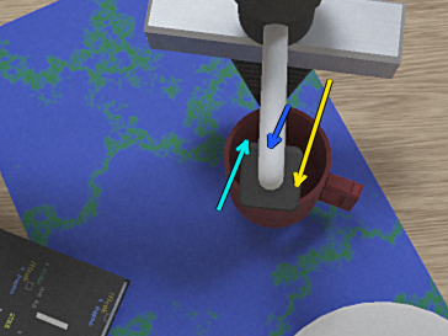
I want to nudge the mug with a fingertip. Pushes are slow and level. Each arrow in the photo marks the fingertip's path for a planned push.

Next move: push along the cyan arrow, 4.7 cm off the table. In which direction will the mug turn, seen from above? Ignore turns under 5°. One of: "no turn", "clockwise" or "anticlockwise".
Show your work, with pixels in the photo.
The push goes from (218, 208) to (246, 141).
In the photo, it goes mostly up.
The center of mass is at (282, 175). Projected to the push's height, it's at (283, 170).
The push's line passes left of the center of mass.
Pushing up, left of the center of mass, turns it clockwise.
Answer: clockwise
